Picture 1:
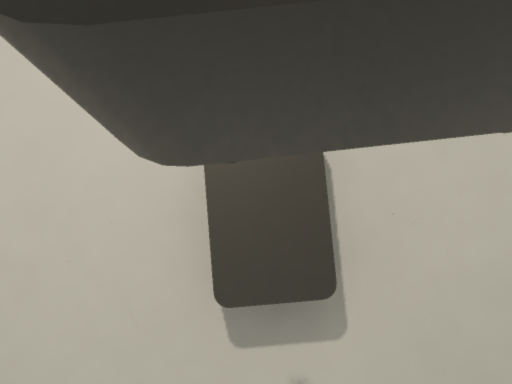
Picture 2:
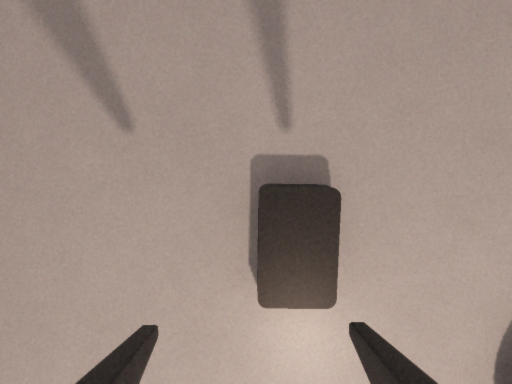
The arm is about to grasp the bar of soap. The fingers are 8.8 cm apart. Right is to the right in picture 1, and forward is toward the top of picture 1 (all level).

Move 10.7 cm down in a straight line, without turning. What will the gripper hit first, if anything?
The bar of soap
